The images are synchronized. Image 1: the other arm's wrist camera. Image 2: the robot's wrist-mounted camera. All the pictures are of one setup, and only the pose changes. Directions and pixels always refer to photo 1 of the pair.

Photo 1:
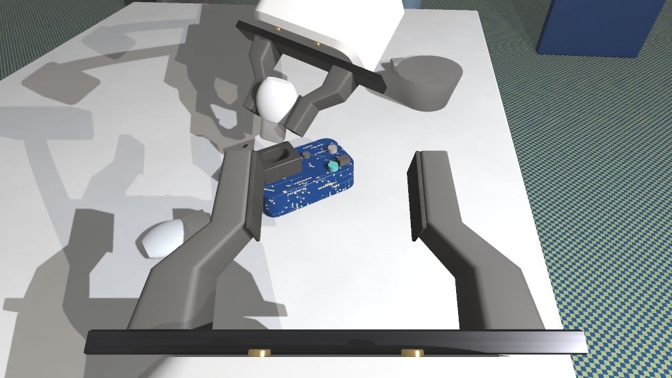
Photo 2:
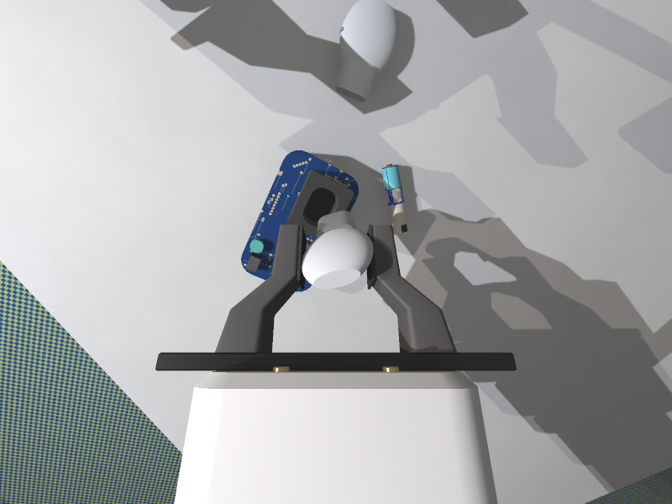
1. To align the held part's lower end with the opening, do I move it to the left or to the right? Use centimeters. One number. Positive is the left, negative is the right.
-0.03
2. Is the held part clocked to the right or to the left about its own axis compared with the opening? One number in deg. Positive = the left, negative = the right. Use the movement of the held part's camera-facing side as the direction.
44
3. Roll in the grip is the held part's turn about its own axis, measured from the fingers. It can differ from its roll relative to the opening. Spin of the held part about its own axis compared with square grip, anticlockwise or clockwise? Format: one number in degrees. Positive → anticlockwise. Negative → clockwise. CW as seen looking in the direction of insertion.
18
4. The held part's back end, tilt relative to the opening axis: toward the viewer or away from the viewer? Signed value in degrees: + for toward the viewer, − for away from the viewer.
-6
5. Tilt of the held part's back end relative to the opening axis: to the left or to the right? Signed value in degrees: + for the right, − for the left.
15
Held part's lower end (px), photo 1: [272, 138]
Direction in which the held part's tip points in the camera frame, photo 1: [-0.20, 0.82, 0.54]

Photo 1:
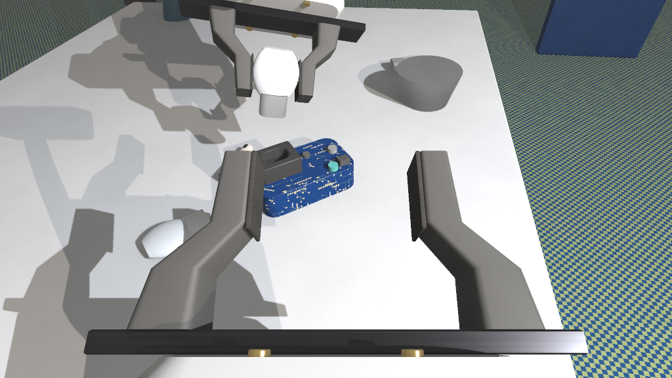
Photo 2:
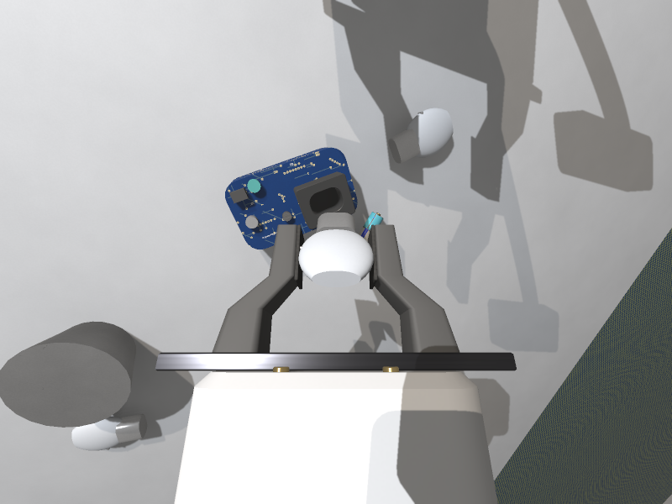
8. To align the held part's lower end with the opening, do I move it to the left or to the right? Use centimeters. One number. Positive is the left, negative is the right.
0.25
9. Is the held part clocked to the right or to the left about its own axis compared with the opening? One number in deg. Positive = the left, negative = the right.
16
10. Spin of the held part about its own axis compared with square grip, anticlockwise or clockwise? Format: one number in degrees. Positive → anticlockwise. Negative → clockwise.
0
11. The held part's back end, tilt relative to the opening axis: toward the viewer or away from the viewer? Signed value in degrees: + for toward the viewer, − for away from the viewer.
-12
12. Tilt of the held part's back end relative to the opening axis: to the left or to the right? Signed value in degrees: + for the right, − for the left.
14
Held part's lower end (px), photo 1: [272, 114]
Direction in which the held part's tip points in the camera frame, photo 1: [-0.17, 0.87, 0.46]

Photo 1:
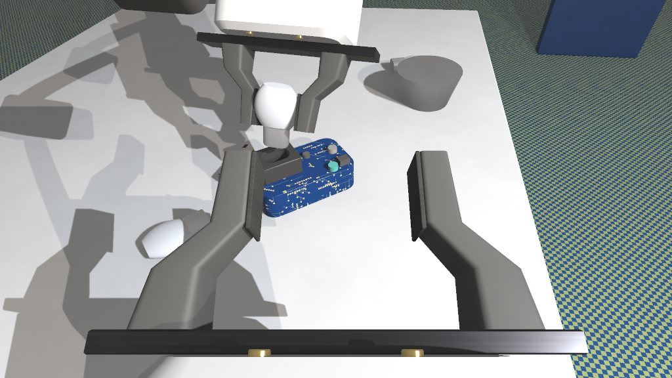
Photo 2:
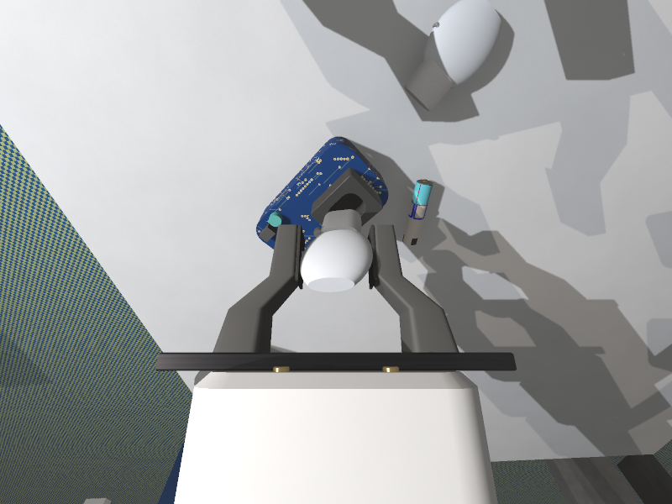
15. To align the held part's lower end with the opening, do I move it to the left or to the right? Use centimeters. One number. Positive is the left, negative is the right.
0.19
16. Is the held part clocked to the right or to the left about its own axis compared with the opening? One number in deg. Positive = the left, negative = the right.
34
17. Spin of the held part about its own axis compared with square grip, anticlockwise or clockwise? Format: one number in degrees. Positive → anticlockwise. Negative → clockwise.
11
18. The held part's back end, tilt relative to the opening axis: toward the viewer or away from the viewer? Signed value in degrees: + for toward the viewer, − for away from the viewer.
-2
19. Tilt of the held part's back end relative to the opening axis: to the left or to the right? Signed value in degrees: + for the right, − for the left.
9
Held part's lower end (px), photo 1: [276, 143]
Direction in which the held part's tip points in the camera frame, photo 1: [-0.12, 0.77, 0.62]

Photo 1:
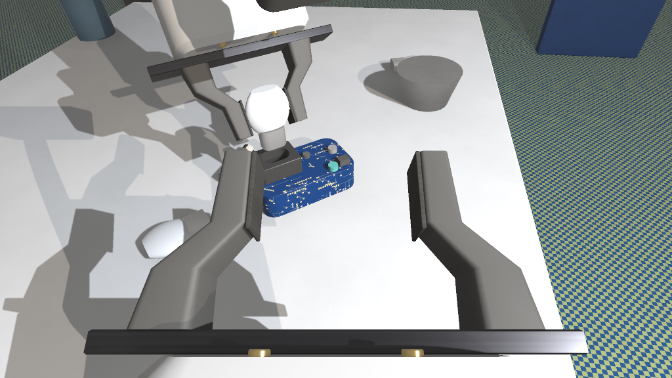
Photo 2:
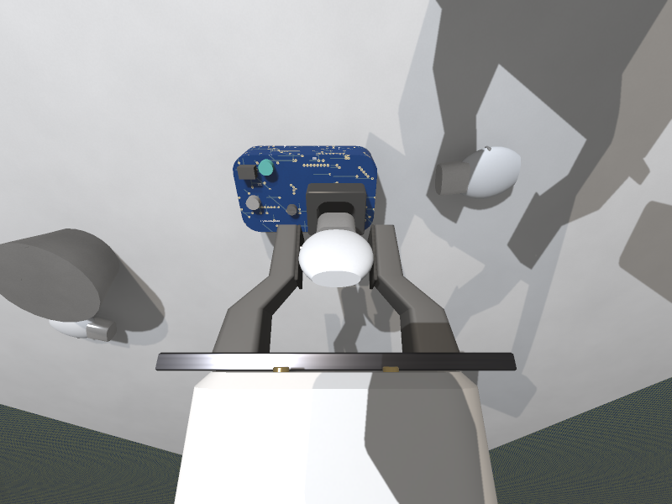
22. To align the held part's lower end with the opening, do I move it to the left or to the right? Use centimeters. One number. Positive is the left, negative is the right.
0.00
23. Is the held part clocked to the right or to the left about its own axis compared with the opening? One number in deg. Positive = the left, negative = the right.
0
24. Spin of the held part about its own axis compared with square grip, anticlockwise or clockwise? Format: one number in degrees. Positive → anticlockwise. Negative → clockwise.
0
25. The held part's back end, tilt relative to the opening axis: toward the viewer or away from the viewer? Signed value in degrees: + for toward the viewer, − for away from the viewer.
0
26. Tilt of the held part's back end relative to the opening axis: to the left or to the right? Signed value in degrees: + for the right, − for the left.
0
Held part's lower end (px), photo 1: [273, 144]
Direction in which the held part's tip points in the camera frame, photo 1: [0.03, 0.73, 0.68]

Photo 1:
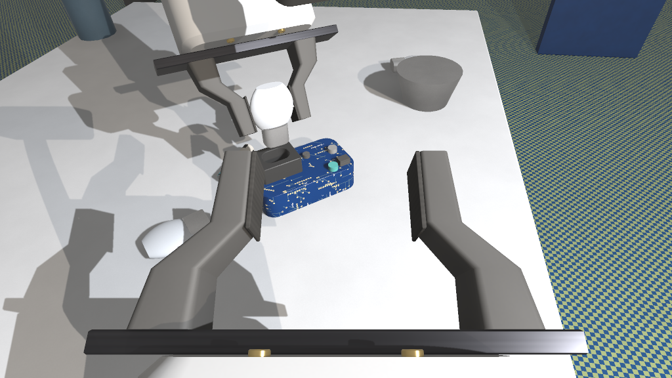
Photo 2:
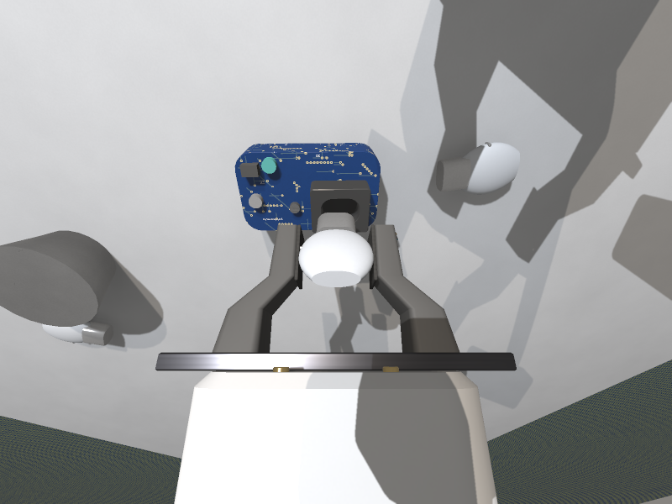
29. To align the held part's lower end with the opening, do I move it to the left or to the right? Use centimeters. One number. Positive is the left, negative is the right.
0.22
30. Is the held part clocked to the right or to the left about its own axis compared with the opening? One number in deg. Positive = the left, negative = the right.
0
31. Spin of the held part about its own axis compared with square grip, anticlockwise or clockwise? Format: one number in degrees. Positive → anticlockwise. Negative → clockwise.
0
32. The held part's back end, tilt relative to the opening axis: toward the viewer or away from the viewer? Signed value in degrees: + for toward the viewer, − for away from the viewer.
0
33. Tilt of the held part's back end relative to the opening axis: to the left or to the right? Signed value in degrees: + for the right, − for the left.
2
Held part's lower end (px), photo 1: [276, 141]
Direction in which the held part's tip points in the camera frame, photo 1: [0.00, 0.74, 0.67]

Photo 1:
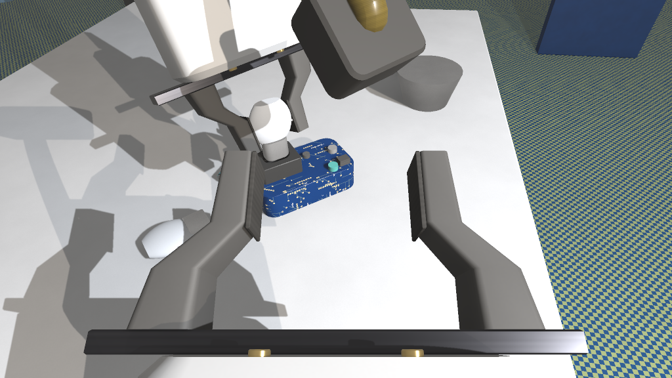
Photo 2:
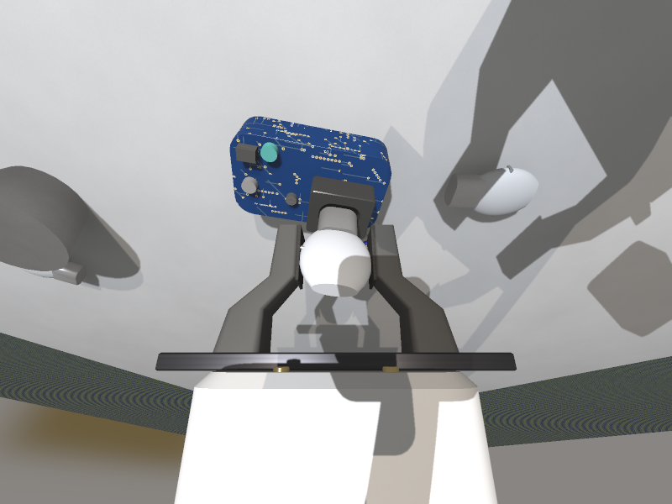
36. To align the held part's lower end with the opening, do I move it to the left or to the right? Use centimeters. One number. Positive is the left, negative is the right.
0.06
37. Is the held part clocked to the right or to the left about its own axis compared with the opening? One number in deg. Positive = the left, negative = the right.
0
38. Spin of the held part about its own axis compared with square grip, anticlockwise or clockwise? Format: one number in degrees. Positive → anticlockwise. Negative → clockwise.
-10
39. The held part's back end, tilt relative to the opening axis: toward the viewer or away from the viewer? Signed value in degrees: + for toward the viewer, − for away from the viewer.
0
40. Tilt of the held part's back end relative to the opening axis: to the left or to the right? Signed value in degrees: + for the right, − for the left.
0
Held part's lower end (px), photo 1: [276, 154]
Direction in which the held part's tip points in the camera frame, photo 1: [0.04, 0.73, 0.68]
